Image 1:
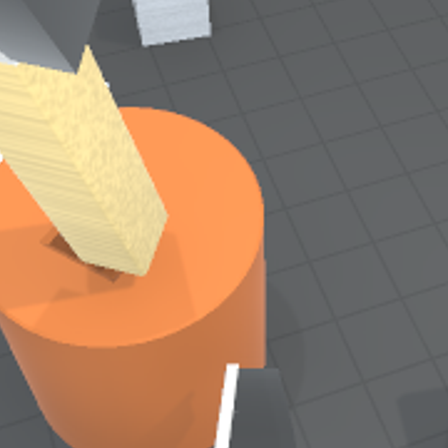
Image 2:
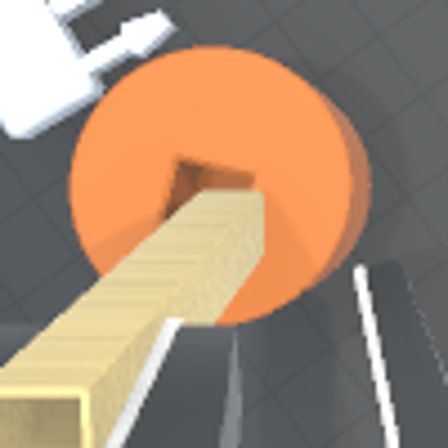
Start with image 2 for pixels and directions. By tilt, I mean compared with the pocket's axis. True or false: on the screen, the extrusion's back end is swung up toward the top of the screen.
False
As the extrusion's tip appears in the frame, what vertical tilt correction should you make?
Tip tilted down
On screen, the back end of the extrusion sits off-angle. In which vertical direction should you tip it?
Up
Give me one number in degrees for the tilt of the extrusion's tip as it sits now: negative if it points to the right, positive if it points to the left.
-2°
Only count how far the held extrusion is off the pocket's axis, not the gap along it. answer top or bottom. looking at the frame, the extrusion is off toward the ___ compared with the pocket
bottom
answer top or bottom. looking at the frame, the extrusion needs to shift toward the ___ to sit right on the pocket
top
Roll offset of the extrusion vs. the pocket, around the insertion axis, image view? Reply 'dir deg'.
ccw 14
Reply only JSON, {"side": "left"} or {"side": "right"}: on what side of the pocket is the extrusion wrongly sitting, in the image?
{"side": "right"}
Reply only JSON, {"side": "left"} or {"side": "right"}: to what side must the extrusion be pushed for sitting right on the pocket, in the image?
{"side": "left"}
